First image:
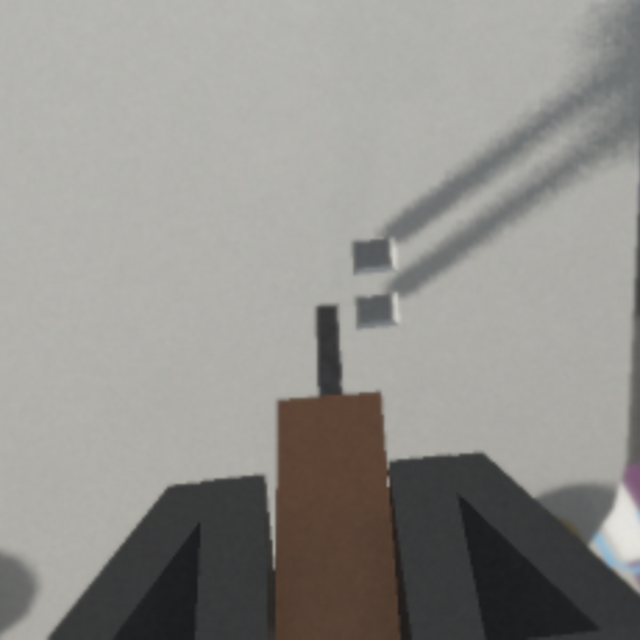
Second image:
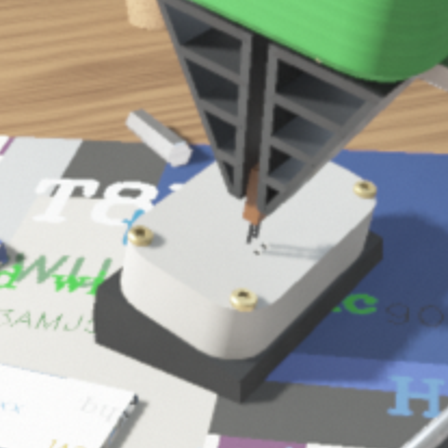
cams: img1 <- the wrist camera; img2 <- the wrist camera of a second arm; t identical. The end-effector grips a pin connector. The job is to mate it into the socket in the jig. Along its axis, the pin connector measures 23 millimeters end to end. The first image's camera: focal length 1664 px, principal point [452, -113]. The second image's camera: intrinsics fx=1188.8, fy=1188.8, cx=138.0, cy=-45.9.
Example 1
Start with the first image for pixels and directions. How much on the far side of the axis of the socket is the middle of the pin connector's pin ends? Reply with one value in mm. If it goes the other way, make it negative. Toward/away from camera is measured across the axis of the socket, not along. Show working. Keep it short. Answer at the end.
The first image: leading end at [329, 341], socket at [375, 283]
The second image: leading end at [252, 240], socket at [261, 249]
Let g be the gap along the axis, d the offset away from the first image's camera, and s the offset to the right in the first image
s ≈ -2.5 mm
In the first image it looks 2.4 mm out along the axis: 0.66 g + 0.75 d + 0.02 s = 2.4
In the second image it looks 1.6 mm out along the axis: 0.78 g - 0.57 d - 0.24 s = 1.6
Solving: g = 2.2 mm, d = 1.3 mm
So: 1.3
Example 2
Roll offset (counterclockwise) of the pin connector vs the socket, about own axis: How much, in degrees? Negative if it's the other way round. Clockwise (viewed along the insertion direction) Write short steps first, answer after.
Across its leading end, its midline runs from [318, 342] to [340, 341]
Matched to the socket, that would run from [318, 342] to [340, 341]
So it's rolled about 0°
So: 0
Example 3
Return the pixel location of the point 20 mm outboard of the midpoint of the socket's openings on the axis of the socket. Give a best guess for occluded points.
[418, 632]
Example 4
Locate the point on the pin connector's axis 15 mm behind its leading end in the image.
[339, 597]
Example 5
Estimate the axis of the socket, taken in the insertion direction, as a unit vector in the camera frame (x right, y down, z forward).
[-0.12, -0.46, 0.88]
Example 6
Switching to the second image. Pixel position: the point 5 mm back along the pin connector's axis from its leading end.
[255, 224]
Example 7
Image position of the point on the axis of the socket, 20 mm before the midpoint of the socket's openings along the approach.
[275, 187]
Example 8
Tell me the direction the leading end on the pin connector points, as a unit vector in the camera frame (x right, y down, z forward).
[-0.13, 0.91, 0.40]
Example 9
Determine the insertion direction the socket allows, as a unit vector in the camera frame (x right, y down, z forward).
[-0.13, 0.89, 0.44]
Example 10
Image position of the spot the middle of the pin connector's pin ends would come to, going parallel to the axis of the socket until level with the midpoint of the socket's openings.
[250, 246]
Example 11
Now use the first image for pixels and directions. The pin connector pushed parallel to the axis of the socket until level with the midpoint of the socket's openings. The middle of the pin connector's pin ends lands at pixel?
[326, 310]
